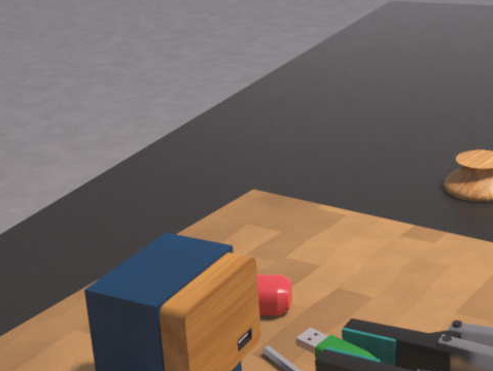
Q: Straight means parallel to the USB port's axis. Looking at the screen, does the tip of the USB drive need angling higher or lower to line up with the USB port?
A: Lower
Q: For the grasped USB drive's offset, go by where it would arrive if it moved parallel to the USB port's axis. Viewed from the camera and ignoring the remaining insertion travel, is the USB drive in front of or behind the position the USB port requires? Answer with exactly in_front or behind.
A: in_front
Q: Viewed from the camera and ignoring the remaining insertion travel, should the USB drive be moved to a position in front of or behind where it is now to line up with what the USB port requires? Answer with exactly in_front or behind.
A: behind
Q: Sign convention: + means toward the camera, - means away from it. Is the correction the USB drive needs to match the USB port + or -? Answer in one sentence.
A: The correction is -.
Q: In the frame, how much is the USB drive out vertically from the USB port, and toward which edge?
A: 8.3 mm, toward the top edge
